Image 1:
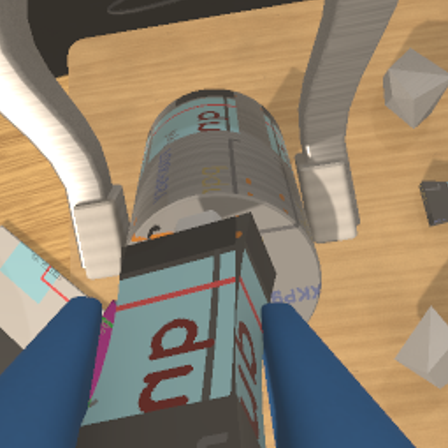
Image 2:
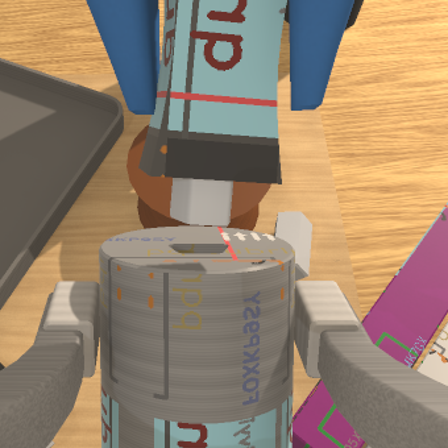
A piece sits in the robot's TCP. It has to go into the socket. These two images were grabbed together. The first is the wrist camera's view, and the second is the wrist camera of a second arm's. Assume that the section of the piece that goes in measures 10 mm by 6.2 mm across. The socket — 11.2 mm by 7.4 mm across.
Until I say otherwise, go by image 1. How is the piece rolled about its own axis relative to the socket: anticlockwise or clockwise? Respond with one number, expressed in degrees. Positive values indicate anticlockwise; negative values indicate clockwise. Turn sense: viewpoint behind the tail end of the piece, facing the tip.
10

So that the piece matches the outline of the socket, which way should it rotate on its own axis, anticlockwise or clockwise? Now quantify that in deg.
clockwise, 10 degrees

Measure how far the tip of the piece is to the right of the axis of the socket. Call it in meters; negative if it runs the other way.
-0.0021

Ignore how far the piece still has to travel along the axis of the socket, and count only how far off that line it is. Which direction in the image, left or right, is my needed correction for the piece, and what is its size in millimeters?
Right, 2.1 mm

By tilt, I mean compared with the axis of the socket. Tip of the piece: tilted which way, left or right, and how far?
5° to the right

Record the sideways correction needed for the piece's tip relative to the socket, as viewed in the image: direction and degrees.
Left, 5°

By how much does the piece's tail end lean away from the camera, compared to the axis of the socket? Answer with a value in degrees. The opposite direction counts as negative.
1

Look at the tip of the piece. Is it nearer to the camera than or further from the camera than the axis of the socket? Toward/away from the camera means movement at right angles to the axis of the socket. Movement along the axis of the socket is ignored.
nearer

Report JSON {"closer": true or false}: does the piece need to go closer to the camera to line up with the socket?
{"closer": false}
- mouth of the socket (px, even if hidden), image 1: (215, 270)
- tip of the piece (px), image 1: (202, 229)
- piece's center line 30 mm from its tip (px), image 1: (179, 394)
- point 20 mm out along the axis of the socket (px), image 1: (218, 362)
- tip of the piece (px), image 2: (203, 221)
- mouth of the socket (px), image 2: (199, 248)
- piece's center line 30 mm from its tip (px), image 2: (221, 29)
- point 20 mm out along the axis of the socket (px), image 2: (199, 137)
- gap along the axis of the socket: 0.0076 m
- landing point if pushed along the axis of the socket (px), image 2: (203, 268)
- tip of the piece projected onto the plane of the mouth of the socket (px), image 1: (202, 203)

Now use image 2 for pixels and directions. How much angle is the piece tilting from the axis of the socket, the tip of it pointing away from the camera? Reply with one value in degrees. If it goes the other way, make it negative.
-1
